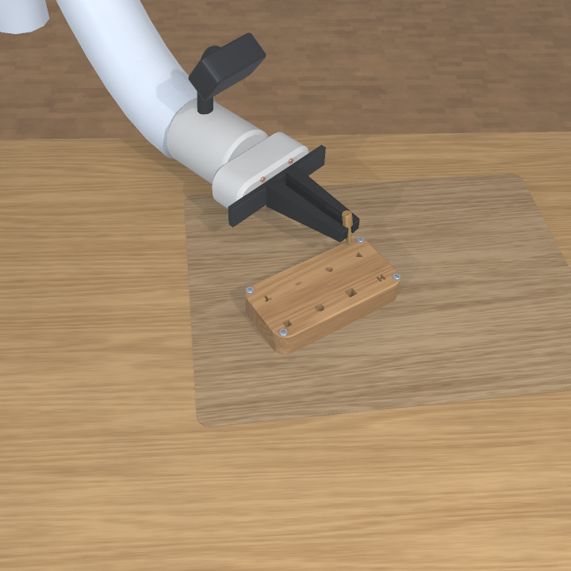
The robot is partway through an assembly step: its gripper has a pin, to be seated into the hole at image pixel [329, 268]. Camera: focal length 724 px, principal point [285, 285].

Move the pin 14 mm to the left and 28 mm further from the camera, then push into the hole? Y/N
No. That move goes the wrong way. Tilt the pin's rear end 9 degrees to the right and 5 degrees nearer to the camera, pivoting on its bottom. Shift the pin 14 mm to the left and 28 mm nearer to the camera. Then guide it straight in.
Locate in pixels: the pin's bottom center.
[349, 244]
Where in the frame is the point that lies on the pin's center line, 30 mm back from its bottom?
[347, 215]
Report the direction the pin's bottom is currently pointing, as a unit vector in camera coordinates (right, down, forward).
[0.12, 0.73, 0.67]
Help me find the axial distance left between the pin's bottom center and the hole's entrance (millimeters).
2 mm
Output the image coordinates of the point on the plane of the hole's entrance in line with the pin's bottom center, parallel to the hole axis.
[349, 246]
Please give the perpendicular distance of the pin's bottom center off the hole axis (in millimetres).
31 mm
